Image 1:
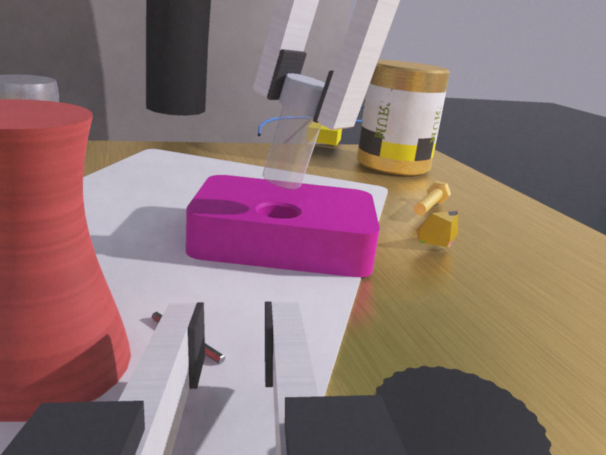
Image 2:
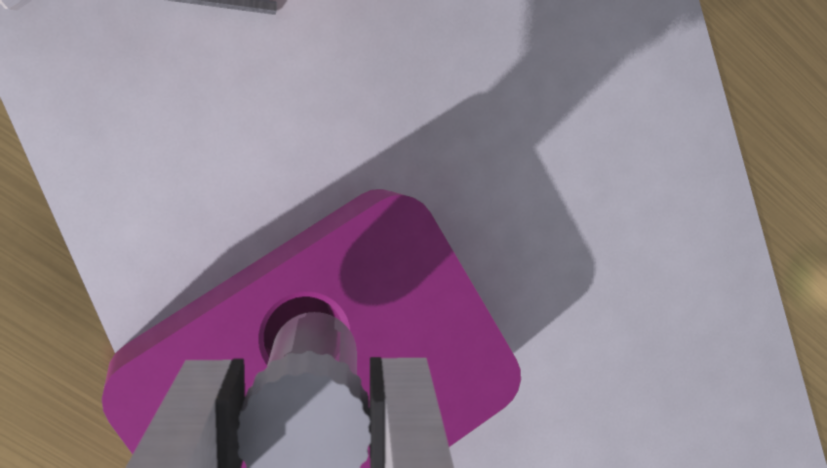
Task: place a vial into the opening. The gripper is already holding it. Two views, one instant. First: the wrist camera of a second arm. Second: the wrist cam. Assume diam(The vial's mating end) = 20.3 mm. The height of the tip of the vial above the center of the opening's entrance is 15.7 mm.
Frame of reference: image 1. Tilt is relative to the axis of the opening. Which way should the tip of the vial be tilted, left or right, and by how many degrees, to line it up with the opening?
Right, 12 degrees
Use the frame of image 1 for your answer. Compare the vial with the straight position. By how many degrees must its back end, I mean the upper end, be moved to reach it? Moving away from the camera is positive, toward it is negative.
+3°
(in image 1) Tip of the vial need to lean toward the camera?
Yes
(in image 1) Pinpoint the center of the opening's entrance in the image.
(278, 209)
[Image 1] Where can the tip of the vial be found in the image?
(281, 181)
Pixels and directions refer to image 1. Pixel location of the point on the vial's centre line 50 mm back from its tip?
(311, 85)
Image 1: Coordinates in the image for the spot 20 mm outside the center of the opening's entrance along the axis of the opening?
(282, 172)
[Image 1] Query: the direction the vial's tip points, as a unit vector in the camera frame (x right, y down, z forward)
[-0.30, 0.86, 0.42]
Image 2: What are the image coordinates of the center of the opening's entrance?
(305, 337)
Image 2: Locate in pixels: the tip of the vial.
(315, 351)
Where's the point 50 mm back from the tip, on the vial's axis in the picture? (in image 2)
(304, 434)
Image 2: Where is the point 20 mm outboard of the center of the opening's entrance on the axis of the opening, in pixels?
(317, 356)
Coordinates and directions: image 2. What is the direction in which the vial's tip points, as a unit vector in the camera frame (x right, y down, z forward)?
[-0.07, -0.19, 0.98]
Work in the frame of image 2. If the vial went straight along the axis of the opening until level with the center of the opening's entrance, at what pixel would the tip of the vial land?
(305, 336)
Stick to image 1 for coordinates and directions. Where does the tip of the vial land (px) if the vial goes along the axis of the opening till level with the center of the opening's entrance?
(278, 209)
